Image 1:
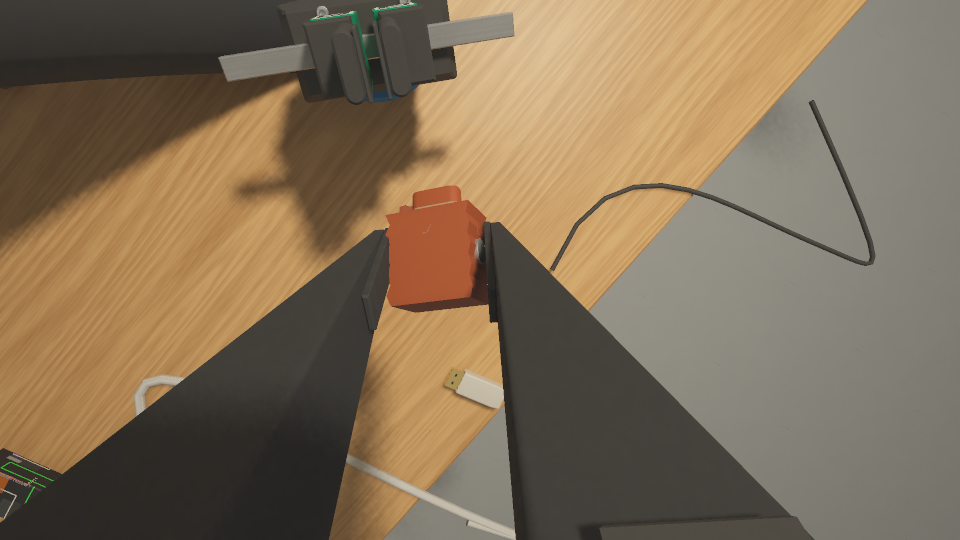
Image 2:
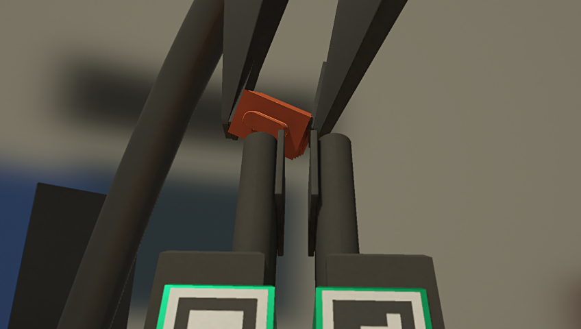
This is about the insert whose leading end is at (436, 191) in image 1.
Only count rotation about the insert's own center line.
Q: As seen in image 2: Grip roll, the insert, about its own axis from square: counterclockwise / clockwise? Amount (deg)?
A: Clockwise, 17°

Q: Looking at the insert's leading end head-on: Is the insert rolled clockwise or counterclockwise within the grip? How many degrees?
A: Clockwise, 17°

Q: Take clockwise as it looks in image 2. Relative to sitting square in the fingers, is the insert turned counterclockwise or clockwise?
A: Clockwise
